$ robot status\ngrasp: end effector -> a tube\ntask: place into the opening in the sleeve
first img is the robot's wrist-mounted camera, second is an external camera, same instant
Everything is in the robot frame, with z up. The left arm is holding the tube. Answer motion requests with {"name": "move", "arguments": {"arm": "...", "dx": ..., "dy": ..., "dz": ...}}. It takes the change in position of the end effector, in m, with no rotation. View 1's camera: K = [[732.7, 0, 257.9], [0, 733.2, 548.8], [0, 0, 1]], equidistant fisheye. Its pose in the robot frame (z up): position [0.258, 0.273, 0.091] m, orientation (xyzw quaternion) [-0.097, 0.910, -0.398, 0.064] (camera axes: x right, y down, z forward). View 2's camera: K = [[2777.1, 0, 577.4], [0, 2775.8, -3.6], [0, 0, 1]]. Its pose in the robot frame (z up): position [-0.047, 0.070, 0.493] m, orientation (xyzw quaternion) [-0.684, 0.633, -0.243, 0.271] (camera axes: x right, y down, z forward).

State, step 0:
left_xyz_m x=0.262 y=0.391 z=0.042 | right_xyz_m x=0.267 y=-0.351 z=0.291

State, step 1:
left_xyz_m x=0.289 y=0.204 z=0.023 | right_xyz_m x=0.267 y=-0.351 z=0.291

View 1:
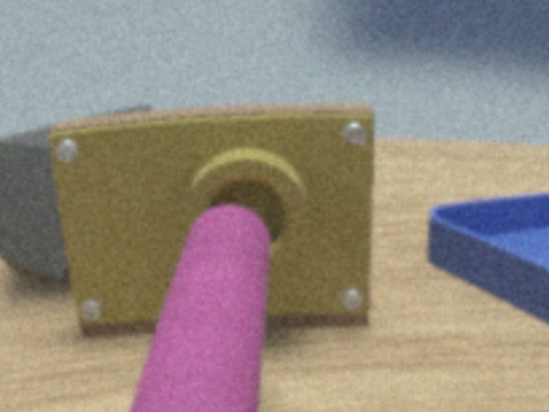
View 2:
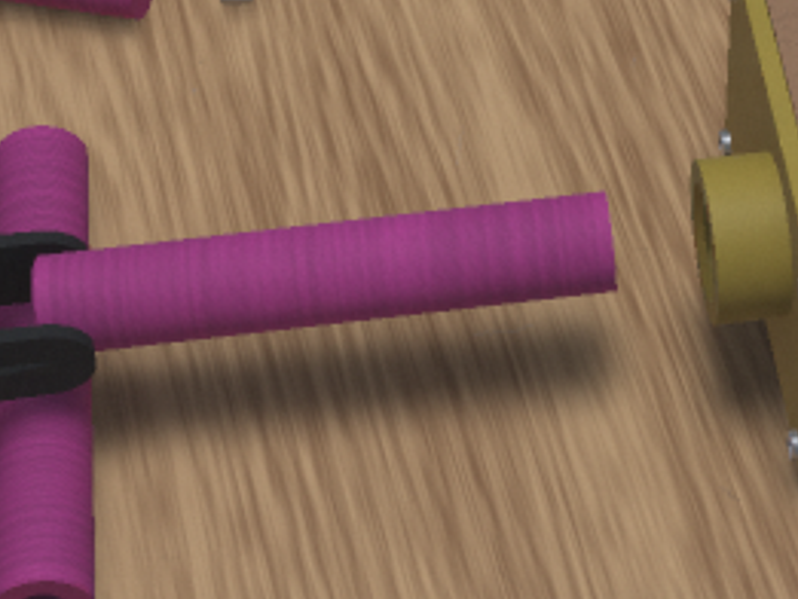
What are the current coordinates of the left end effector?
x=0.289 y=0.204 z=0.023
